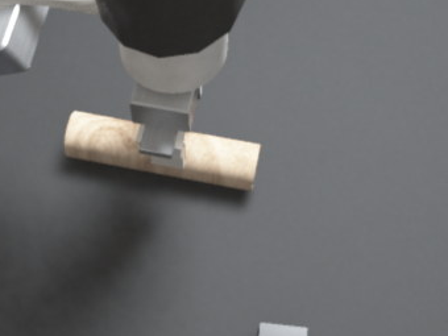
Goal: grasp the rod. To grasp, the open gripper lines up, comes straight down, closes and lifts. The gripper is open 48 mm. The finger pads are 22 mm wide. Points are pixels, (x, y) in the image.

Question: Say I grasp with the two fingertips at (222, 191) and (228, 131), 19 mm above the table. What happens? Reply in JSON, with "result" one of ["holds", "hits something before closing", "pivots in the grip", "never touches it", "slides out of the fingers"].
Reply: {"result": "holds"}
